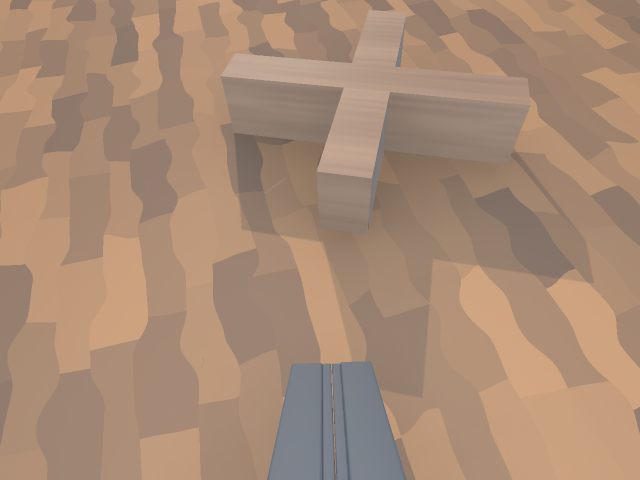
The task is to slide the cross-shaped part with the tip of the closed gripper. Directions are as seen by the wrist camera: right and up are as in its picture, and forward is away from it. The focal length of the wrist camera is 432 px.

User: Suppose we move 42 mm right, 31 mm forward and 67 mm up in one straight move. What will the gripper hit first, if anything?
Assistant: Nothing
